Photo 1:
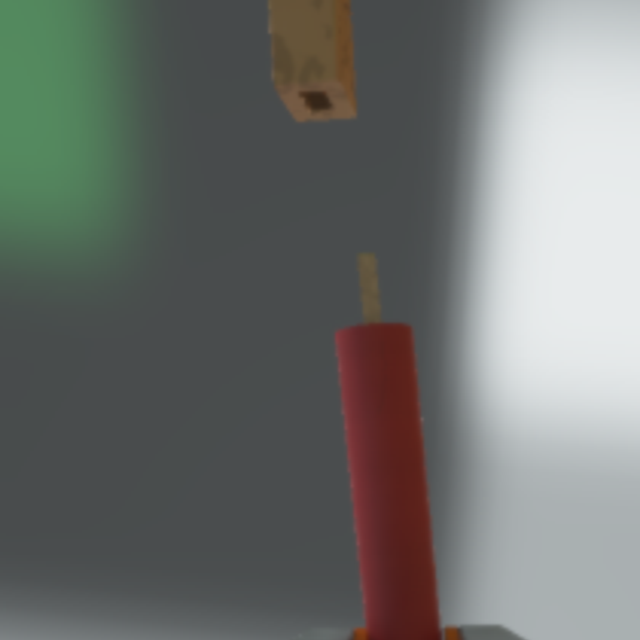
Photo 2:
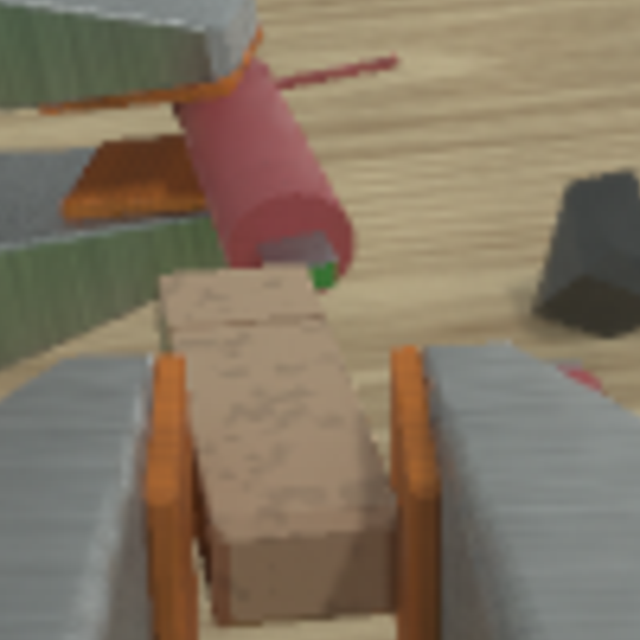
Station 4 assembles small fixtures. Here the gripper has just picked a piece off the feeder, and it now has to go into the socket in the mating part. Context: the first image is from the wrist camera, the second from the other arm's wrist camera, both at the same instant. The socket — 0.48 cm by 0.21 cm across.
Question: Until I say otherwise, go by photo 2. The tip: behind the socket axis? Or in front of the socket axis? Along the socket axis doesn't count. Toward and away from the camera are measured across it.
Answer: behind
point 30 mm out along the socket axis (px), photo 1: (338, 474)
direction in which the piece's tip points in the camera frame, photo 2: [0.13, 0.39, -0.91]
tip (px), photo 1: (366, 258)
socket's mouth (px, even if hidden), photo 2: (233, 316)
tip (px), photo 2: (305, 280)
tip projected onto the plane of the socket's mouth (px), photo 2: (333, 353)
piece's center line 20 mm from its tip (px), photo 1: (389, 487)
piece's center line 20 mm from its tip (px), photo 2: (264, 187)
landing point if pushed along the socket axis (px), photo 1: (359, 122)
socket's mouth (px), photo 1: (316, 102)

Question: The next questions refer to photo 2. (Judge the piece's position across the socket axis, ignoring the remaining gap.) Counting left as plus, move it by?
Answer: 4.4 mm

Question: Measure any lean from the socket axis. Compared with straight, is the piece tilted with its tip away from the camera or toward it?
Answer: It's tilted with its tip toward the camera.

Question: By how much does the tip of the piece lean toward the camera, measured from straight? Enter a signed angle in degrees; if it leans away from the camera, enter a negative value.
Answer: 3°

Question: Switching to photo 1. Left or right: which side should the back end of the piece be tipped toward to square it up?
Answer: Left

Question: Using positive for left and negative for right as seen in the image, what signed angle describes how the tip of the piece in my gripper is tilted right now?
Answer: 3°
